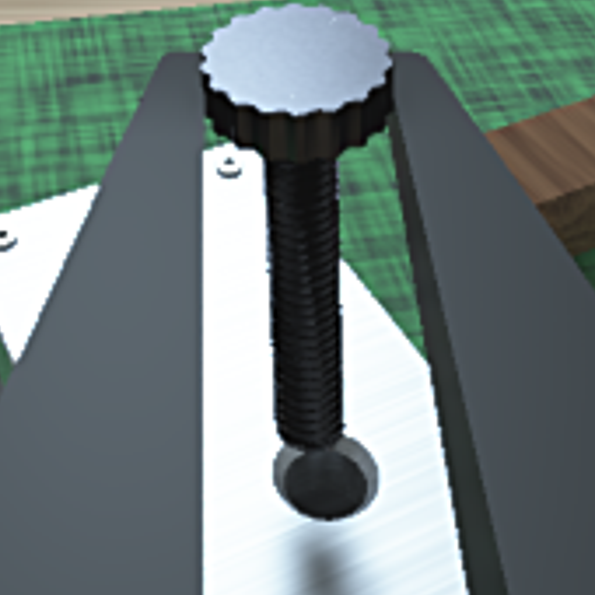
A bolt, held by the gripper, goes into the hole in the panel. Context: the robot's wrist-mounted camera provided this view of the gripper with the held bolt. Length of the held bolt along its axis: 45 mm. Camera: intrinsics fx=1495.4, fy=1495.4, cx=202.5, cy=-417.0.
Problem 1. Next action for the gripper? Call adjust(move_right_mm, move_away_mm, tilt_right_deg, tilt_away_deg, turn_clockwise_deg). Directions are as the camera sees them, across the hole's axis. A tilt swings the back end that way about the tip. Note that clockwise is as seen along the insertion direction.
adjust(1.9, 0.9, 3, 0, 0)
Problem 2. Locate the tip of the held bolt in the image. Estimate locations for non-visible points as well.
(309,425)
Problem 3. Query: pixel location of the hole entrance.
(325,474)
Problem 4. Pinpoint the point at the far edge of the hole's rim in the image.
(326,439)
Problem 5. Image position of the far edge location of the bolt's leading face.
(310,396)
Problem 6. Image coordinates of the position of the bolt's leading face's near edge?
(308,454)
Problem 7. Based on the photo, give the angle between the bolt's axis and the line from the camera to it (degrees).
45°
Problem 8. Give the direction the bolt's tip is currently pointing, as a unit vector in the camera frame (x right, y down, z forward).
[0.05, 0.96, 0.27]
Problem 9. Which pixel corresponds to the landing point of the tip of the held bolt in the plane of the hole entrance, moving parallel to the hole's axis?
(308,479)
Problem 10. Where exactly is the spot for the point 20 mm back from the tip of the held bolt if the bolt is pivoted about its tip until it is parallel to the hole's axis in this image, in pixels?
(313,269)
